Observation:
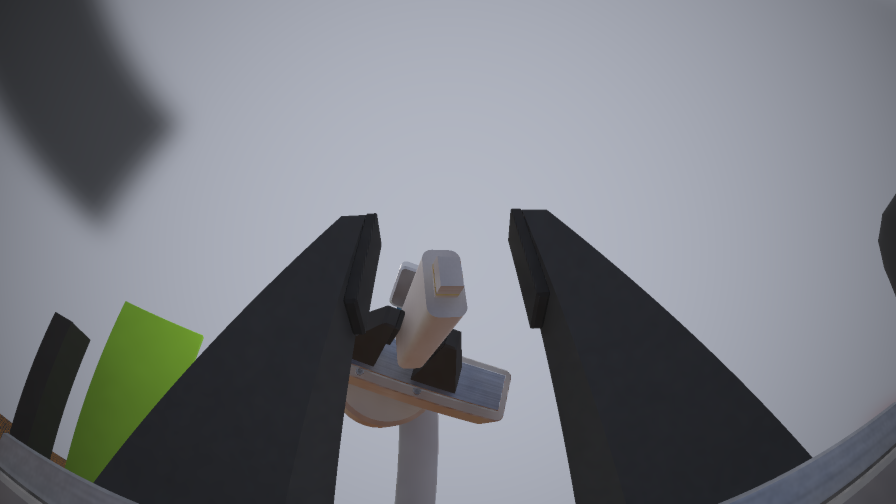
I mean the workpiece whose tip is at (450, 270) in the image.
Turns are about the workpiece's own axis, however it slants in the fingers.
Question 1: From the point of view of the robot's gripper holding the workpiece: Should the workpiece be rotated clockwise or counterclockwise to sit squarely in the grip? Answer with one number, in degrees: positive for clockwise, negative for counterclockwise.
-20.7
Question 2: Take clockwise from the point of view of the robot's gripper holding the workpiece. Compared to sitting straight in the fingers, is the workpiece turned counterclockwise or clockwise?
Clockwise
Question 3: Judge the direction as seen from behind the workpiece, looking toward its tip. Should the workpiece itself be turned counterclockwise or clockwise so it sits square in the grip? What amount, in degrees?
Counterclockwise, 20.7°
